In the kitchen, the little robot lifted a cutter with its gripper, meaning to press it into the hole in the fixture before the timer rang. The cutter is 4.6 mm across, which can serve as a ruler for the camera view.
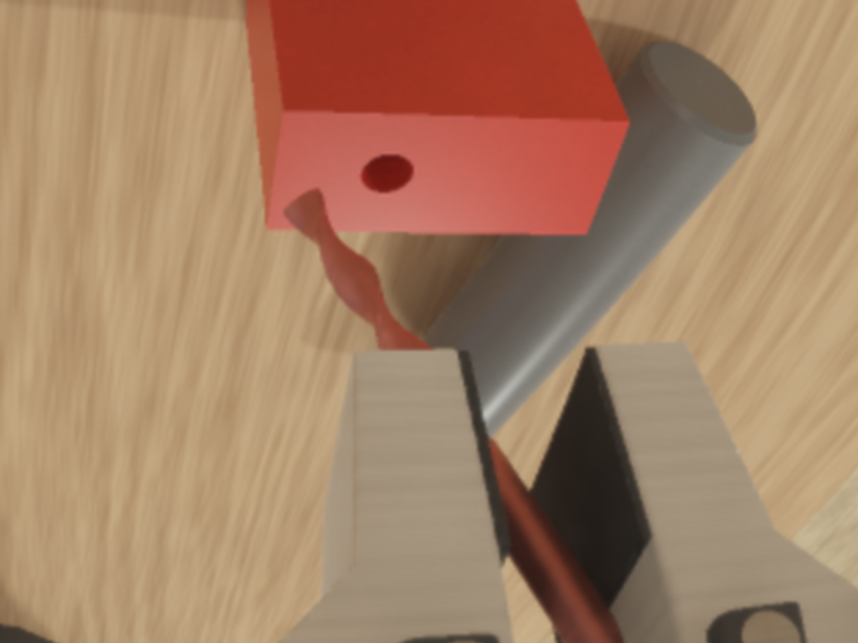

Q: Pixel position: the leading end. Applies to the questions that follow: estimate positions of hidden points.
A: [301, 201]
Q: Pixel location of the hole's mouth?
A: [387, 173]
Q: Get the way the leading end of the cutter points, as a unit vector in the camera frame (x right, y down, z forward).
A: [-0.37, -0.63, 0.68]
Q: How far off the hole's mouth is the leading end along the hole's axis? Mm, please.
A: 10.0 mm
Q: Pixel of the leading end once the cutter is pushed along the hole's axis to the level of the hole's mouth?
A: [293, 136]
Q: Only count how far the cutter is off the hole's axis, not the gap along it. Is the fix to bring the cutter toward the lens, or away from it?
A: Away from the lens, 8.1 mm.
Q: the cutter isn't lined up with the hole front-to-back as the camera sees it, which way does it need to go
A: back, away from the camera
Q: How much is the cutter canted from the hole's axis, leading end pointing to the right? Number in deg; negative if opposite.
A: -21.1
